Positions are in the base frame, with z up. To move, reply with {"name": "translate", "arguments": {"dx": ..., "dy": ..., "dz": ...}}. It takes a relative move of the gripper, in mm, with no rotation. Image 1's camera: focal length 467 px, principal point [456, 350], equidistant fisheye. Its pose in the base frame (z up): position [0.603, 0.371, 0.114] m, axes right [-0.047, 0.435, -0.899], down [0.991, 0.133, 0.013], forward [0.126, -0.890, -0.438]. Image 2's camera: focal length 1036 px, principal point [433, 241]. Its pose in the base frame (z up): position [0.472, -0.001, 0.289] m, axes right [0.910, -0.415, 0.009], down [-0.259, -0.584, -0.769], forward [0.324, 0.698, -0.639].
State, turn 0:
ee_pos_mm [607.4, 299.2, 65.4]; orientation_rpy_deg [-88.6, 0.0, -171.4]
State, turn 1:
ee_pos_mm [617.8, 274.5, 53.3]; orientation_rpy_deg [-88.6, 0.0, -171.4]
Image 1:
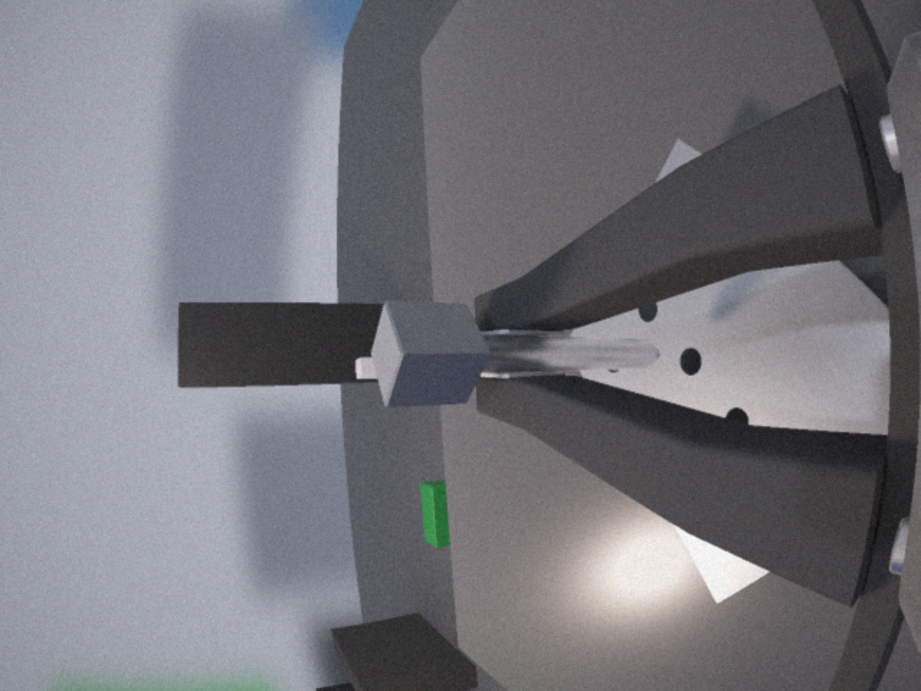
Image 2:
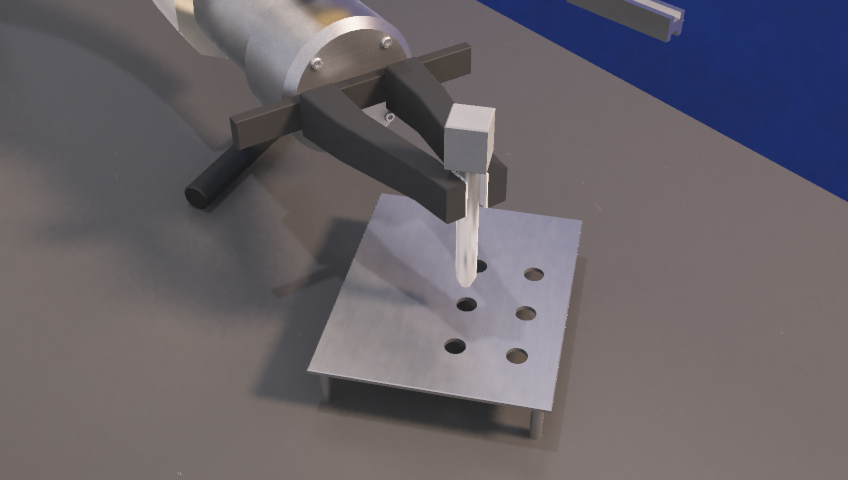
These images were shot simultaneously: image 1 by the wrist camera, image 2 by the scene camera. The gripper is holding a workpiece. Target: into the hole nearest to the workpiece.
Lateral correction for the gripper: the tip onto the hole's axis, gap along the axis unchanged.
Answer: {"name": "translate", "arguments": {"dx": 2.4, "dy": 3.1, "dz": 0.0}}

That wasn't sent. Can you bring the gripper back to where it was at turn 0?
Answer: {"name": "translate", "arguments": {"dx": -10.4, "dy": 24.7, "dz": 12.1}}
